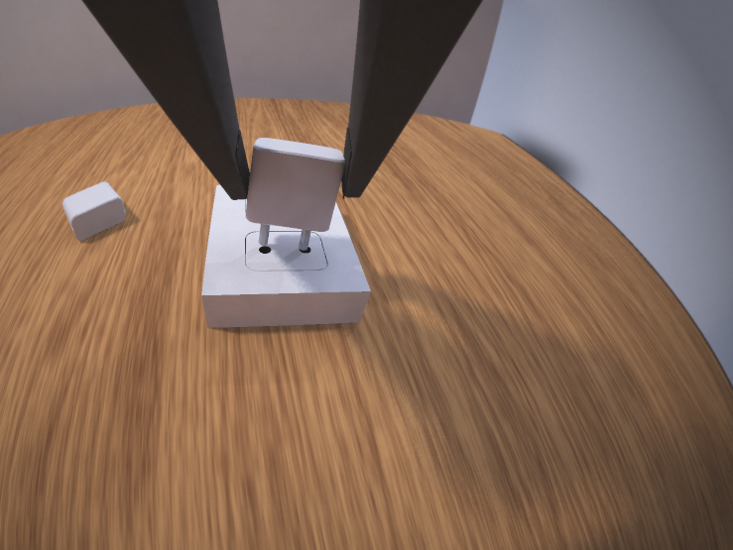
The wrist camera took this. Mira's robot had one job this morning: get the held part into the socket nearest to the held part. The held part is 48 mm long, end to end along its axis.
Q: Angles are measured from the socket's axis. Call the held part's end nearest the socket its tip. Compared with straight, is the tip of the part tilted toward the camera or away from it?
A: The tip is tilted 6° toward the camera.

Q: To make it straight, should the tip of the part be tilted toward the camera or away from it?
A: The tip should be tilted 6° away from the camera.

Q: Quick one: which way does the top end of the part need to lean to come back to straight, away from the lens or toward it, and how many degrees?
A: Toward the lens, 6°

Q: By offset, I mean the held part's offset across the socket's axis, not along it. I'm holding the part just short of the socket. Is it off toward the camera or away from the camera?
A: It's off away from the camera.

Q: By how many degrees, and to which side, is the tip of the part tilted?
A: 4° to the left

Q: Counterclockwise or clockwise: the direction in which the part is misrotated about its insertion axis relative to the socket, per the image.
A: clockwise

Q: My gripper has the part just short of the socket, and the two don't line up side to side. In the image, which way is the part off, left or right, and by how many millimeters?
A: Left, 1.2 mm

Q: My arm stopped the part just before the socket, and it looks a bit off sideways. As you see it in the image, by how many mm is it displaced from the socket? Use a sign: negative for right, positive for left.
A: +1.2 mm
